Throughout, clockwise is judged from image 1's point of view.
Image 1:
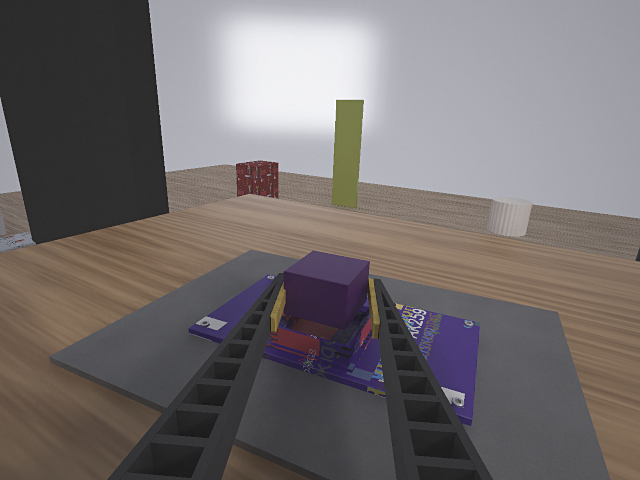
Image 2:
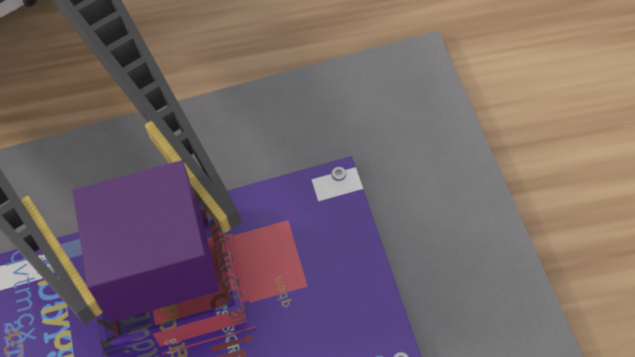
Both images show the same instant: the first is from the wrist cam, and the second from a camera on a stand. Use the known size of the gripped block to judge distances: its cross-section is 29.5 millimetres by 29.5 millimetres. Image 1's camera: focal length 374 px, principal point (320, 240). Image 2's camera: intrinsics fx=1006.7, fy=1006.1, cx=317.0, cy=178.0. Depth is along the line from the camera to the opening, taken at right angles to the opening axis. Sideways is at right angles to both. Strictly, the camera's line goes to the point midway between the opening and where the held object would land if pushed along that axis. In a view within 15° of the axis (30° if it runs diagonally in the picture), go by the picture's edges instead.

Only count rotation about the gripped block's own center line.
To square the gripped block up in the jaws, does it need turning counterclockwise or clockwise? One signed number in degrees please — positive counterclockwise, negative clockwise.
20
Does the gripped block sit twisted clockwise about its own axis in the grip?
Yes
